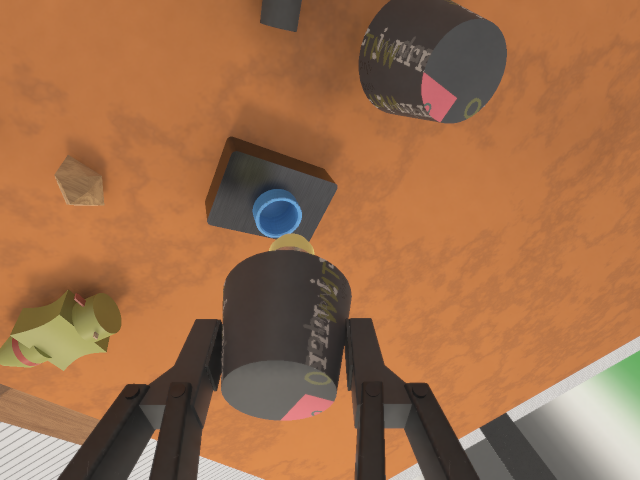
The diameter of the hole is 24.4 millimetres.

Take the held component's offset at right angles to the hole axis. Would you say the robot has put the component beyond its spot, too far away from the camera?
No
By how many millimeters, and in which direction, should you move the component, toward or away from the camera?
2.3 mm away from the camera
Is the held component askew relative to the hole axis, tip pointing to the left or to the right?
right
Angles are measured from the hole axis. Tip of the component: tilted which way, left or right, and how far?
17° to the right
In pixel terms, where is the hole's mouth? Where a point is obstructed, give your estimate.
(279,218)
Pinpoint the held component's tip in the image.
(292,247)
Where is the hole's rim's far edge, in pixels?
(285,233)
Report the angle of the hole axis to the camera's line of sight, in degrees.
35 degrees
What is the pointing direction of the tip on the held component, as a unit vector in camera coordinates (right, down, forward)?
[0.00, -0.60, 0.80]
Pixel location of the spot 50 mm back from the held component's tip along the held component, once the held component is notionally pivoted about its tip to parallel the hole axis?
(321,316)
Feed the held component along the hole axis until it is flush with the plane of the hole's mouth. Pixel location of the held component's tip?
(278,215)
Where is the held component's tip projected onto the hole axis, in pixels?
(292,250)
